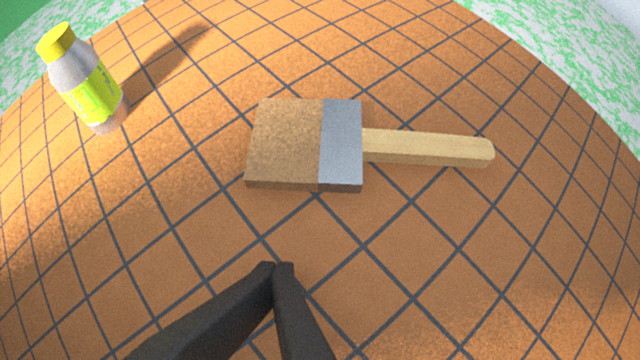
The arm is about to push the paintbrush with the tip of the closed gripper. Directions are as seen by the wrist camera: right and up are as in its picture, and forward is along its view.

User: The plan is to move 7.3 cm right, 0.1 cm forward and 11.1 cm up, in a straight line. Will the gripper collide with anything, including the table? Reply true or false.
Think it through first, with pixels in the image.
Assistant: Path of the gripper's tip: [276, 279] to [409, 78]
Height above the table: 0.6 cm to 5.3 cm
Nothing is in the way.
Answer: false

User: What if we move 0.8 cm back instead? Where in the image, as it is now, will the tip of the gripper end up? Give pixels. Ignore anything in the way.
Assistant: [274, 284]

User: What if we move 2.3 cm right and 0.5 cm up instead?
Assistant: [318, 271]
